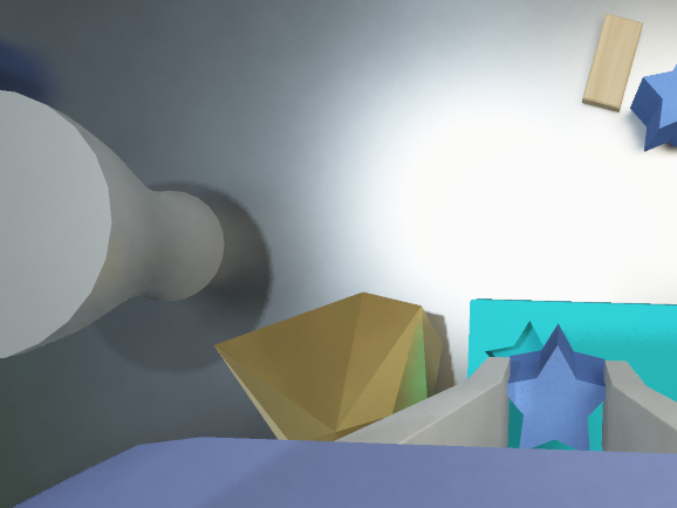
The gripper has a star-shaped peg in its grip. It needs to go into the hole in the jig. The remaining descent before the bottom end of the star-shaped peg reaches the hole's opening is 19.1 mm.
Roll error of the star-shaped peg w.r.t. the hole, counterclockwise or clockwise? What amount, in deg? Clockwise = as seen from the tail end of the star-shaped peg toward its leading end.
0°

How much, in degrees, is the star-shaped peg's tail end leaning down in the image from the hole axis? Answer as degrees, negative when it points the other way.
5

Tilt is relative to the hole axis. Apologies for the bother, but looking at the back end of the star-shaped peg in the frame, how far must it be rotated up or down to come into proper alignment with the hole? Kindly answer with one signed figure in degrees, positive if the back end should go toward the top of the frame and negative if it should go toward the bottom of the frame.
+5°

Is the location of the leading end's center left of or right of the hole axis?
Right

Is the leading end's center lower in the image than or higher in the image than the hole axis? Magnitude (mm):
Higher, 0.5 mm

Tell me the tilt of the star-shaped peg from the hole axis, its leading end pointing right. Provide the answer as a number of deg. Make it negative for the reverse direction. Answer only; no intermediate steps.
1

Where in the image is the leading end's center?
[556, 372]

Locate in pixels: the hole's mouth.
[528, 367]

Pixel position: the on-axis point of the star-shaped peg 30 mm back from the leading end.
[556, 396]

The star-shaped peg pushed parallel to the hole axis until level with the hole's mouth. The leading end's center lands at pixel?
[556, 365]
